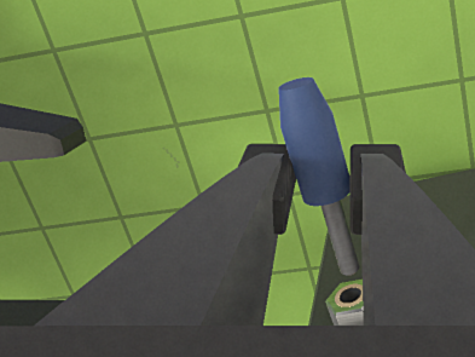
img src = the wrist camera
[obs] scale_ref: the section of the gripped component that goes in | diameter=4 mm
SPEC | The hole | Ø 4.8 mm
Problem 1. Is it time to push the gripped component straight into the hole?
No. Tilt the gripped component's back end 2° left, pivoting on its tip. Shift the gripped component 1.6 mm left and 1.8 mm to the far side. Then push it straight in.
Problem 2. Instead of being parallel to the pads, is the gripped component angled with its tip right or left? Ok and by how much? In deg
Right, 14°
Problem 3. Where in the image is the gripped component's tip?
x=350, y=271
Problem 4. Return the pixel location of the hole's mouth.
x=350, y=295
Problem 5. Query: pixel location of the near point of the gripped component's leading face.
x=351, y=274
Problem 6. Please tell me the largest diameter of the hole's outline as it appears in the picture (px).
23 px
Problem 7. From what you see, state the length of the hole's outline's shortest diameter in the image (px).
15 px
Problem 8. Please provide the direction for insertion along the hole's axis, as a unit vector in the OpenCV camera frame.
[0.27, 0.90, 0.34]
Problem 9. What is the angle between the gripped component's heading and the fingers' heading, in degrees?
91°
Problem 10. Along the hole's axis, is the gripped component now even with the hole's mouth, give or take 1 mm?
No
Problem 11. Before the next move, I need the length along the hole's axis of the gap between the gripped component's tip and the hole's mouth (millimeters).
6.8 mm
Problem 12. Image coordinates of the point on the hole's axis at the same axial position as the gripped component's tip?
x=341, y=268
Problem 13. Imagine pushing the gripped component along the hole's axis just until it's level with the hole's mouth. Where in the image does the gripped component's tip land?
x=359, y=297
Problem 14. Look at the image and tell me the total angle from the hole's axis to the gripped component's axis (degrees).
3°
